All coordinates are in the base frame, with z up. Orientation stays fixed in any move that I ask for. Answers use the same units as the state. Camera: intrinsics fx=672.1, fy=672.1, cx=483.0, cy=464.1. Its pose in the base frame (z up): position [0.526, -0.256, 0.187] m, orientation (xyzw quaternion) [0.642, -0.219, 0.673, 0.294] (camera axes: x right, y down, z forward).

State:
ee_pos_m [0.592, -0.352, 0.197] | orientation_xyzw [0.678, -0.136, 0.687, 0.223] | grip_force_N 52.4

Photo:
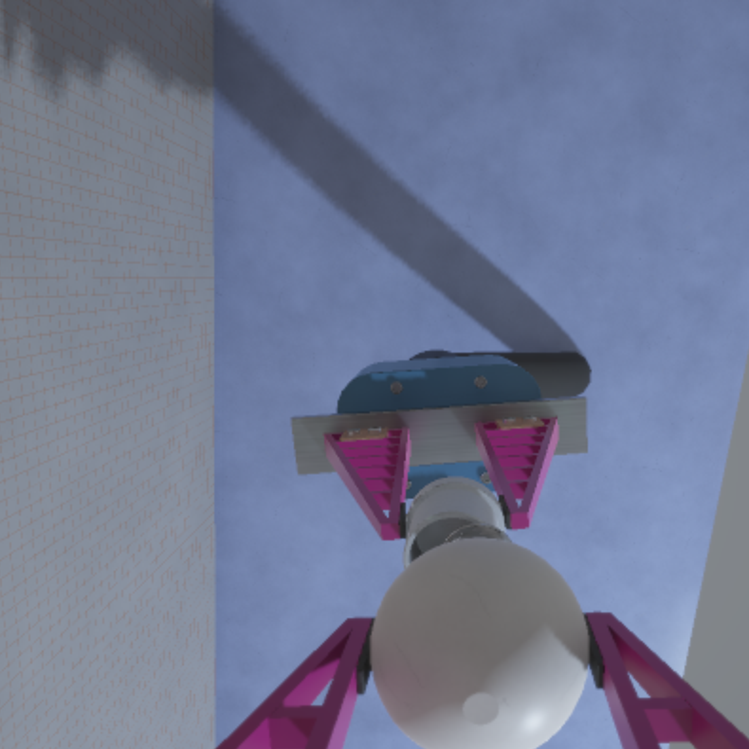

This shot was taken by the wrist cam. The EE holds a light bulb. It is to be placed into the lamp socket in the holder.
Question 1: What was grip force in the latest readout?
52.4 N
